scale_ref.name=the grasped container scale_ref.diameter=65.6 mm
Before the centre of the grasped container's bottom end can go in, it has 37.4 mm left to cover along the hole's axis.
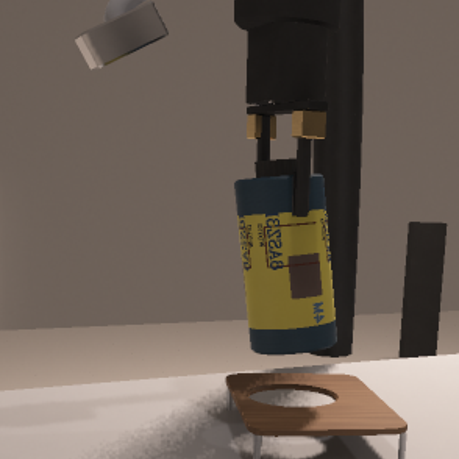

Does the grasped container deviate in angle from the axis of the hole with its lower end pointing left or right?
Right
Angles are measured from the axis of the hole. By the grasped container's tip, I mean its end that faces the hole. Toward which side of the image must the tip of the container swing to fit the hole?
Left
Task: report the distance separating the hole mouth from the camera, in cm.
67.6 cm
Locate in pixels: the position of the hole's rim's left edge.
(248, 392)
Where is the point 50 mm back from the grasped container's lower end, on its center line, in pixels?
(288, 281)
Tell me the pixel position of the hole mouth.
(292, 394)
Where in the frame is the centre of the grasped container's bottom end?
(294, 347)
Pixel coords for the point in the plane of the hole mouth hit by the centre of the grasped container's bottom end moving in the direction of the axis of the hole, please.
(292, 394)
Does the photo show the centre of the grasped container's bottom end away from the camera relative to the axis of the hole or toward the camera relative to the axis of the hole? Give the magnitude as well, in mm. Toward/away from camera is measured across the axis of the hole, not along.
Can't tell exactly from this view: probably between 14.0 mm toward and 6.0 mm away. A closer look or another angle would help.
